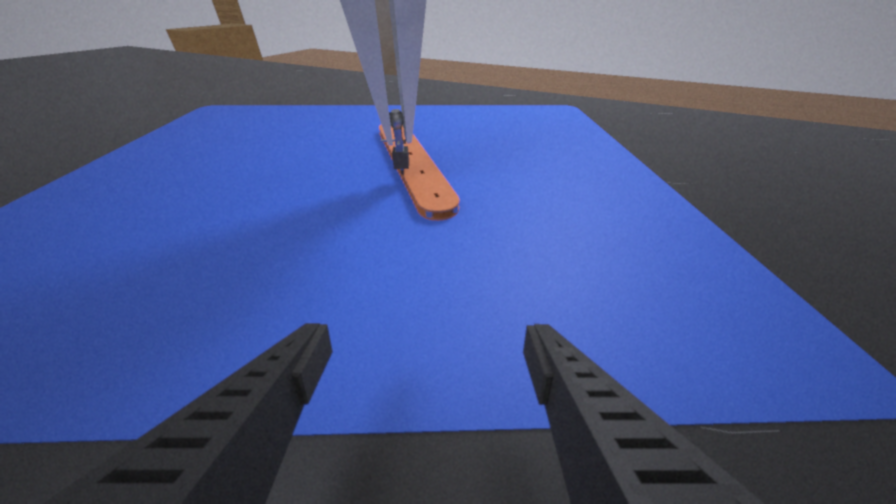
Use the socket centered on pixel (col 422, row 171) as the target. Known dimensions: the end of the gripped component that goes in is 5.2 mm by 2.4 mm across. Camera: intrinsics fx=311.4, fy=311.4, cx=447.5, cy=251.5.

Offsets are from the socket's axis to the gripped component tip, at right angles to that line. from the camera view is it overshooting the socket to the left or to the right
to the left
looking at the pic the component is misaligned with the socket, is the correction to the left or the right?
to the right
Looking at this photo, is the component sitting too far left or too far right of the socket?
It's sitting too far left.
